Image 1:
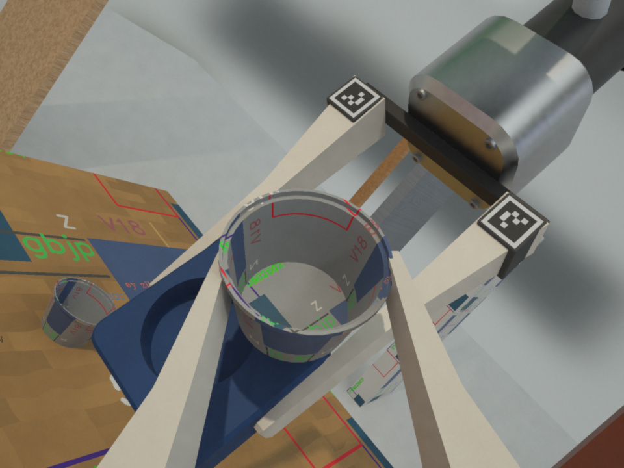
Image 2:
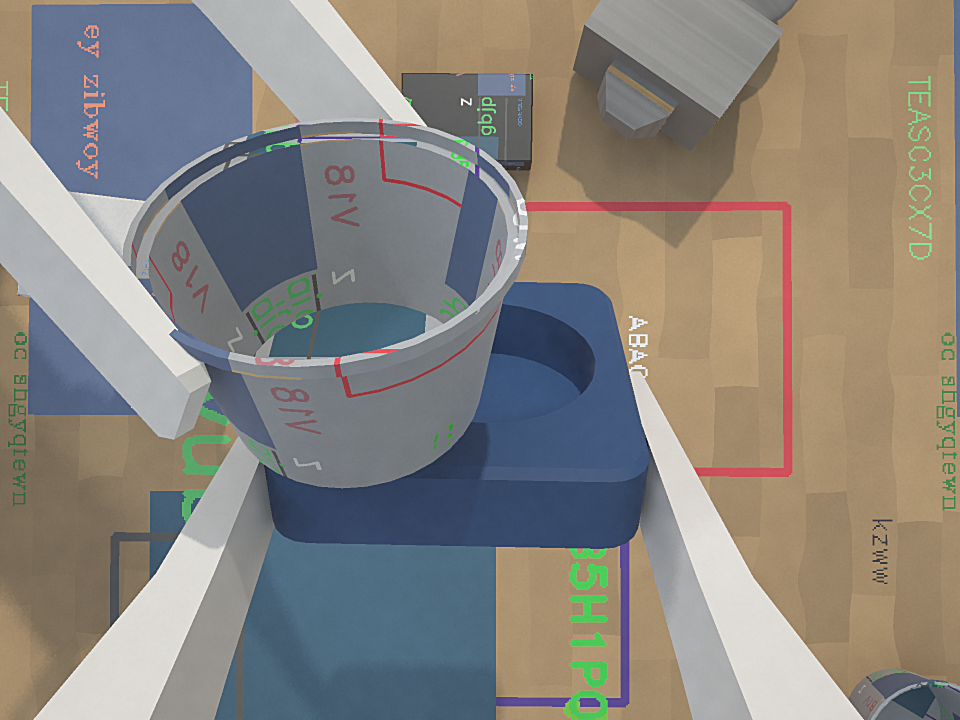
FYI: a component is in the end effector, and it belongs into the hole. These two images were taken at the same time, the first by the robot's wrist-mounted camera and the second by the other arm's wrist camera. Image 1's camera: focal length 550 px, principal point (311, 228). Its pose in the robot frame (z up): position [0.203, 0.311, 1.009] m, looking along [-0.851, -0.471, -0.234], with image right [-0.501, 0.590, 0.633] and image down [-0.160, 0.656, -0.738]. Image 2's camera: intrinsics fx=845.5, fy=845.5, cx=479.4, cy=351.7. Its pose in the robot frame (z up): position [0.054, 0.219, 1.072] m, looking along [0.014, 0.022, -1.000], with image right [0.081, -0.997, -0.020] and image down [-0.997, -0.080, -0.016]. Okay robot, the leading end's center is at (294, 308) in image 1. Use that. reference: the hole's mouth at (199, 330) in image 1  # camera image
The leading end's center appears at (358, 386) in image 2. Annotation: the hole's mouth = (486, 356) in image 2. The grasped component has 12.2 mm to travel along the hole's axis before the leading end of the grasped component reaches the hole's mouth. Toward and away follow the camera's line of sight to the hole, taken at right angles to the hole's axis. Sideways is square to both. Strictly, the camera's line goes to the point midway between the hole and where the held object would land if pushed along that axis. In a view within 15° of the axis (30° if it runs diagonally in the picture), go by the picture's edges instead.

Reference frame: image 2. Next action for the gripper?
Tilt the component's back end 3° to the right and 13° further from the camera, pivoting on its leading end. Move the component 21.7 mm to the right and 26.1 mm further from the camera. Then push it straight in.
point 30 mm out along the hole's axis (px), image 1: (177, 294)
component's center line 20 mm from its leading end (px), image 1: (302, 275)
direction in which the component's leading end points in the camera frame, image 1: [-0.15, 0.61, 0.78]
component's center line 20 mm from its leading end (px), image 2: (340, 286)
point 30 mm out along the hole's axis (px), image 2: (490, 207)
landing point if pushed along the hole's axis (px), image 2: (362, 448)
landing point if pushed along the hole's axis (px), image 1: (296, 322)
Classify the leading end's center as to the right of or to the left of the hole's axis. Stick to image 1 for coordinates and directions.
right
